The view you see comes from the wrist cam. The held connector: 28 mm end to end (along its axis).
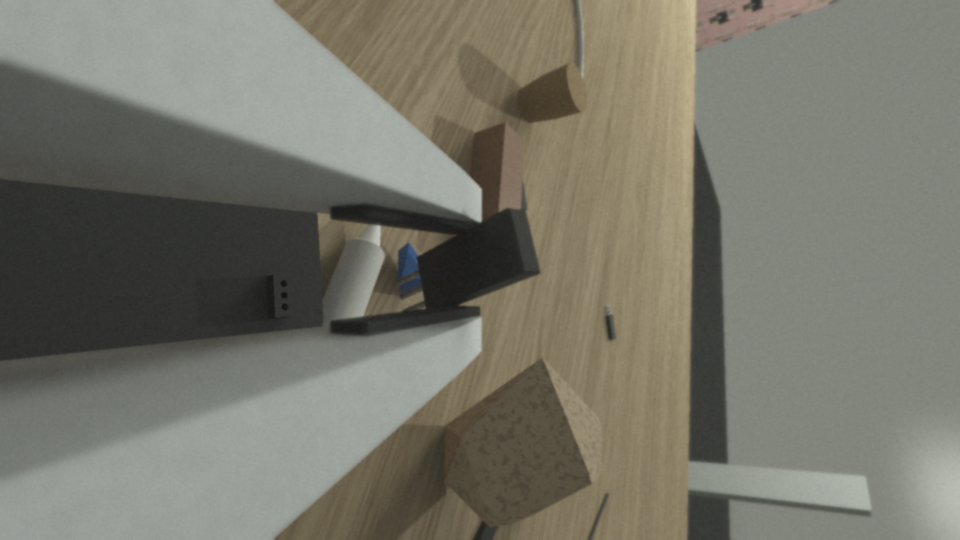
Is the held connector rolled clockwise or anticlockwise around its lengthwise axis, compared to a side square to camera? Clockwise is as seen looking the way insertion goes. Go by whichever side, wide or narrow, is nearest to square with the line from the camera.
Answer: Clockwise
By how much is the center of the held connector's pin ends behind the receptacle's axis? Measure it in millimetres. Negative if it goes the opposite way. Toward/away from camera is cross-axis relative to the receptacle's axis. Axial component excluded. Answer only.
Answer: 3
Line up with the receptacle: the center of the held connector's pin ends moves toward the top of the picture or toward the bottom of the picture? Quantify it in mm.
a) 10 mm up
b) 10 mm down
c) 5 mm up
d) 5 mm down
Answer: c
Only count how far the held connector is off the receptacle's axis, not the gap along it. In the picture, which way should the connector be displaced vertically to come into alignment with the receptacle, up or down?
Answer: Up
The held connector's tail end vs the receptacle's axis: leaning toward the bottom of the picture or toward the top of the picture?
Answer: Up
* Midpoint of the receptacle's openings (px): [284, 295]
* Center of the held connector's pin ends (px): [402, 296]
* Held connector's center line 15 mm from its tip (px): [459, 270]
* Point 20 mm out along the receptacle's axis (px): [326, 285]
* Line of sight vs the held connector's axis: 37 degrees
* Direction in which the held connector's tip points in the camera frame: [-0.66, 0.29, 0.69]
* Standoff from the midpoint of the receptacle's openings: 38 mm
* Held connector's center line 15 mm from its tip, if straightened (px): [461, 287]
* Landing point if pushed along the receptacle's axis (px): [303, 312]
